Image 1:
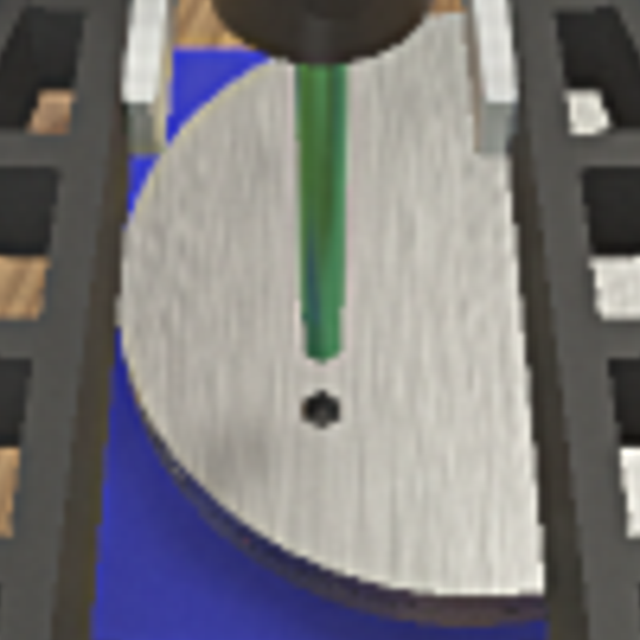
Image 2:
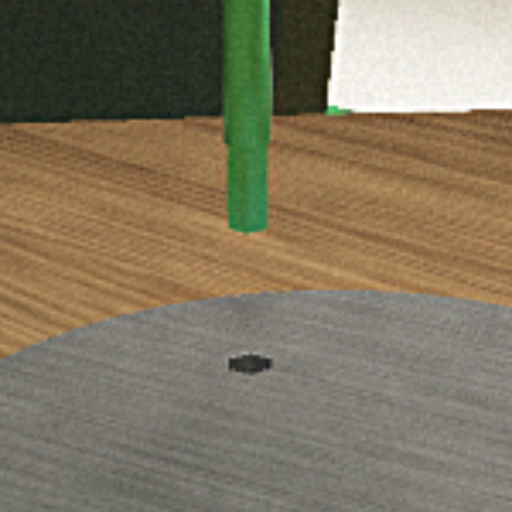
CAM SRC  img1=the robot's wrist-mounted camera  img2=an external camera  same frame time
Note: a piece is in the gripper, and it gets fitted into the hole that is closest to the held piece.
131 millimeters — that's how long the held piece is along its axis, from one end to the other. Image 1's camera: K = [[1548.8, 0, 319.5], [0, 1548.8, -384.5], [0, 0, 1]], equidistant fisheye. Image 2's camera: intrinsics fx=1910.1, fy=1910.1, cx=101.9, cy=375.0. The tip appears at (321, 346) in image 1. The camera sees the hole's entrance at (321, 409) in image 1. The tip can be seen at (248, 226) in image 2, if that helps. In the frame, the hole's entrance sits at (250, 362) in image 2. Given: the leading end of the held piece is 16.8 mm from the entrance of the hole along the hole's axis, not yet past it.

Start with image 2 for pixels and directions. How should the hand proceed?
It's lined up and straight, so push it straight in.
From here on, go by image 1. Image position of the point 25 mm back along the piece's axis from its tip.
(321, 231)
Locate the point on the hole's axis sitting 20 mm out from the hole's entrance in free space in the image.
(321, 333)
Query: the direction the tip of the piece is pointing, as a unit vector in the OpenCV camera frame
[0.00, 0.84, 0.55]
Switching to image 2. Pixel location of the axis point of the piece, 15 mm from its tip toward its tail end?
(246, 96)
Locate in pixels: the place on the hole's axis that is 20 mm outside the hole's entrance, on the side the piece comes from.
(247, 199)
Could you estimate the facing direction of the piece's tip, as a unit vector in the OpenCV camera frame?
[0.05, 0.89, 0.46]
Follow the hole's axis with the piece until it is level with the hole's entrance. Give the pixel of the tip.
(250, 362)
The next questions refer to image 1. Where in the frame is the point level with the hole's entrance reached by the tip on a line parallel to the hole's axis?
(321, 409)
